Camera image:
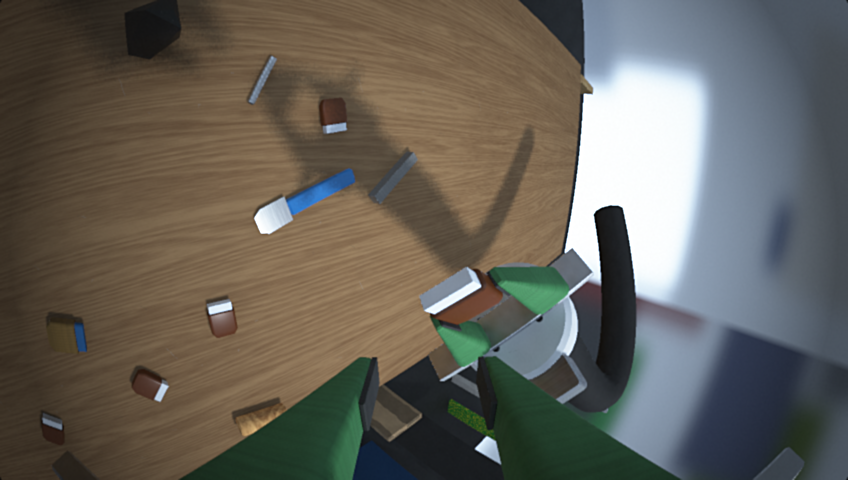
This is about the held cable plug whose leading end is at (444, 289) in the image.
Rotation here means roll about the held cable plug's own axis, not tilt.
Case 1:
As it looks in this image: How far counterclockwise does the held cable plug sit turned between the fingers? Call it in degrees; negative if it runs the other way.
-7
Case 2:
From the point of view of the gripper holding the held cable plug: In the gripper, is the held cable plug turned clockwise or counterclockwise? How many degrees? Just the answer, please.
7° counterclockwise
